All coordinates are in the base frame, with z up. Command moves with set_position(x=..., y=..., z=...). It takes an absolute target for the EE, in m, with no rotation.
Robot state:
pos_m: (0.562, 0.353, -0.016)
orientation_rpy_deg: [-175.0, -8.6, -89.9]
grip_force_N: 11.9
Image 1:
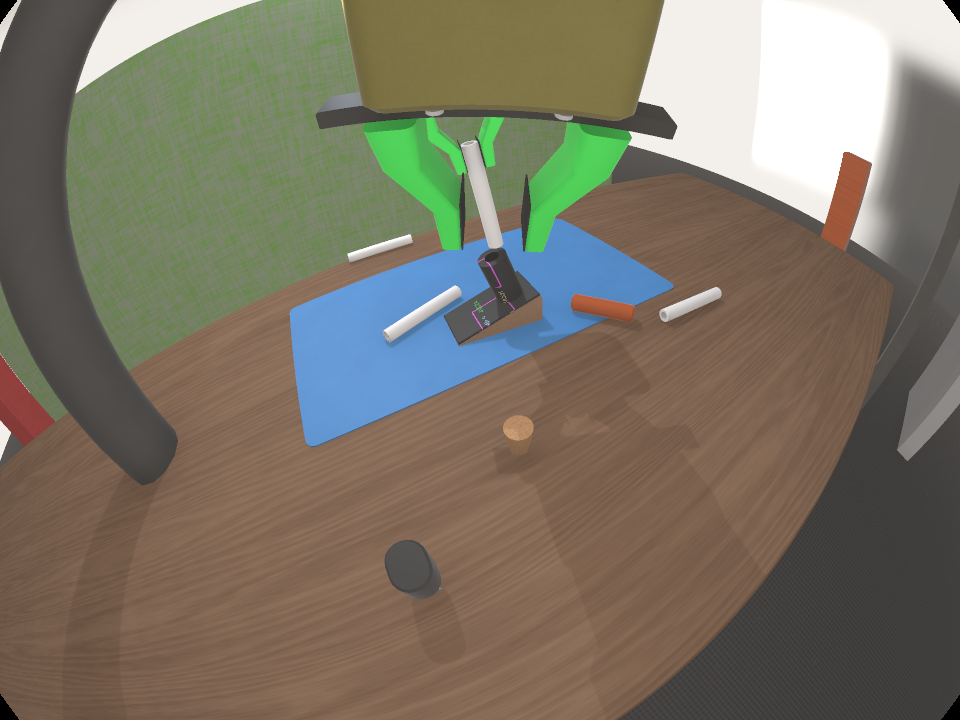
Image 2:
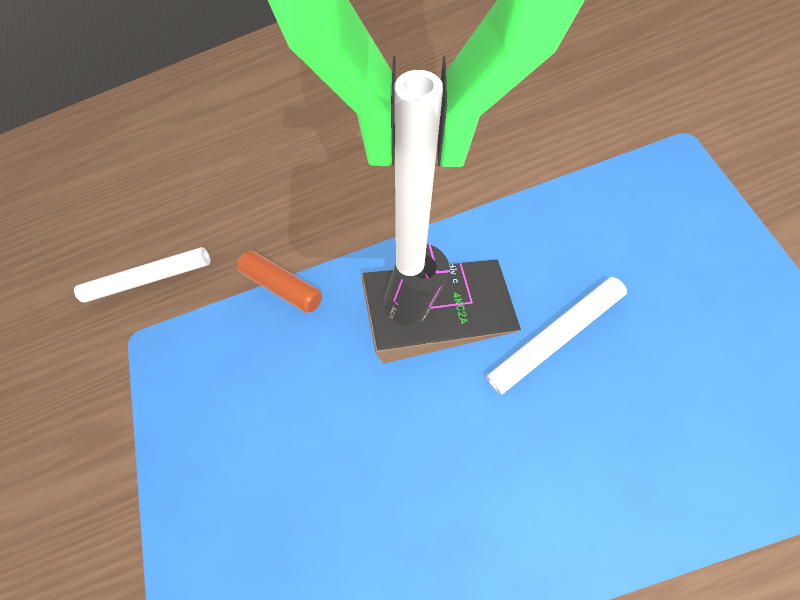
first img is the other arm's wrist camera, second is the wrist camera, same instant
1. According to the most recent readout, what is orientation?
[-175.0, -8.6, -89.9]

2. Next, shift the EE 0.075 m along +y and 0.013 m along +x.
set_position(x=0.575, y=0.428, z=-0.016)
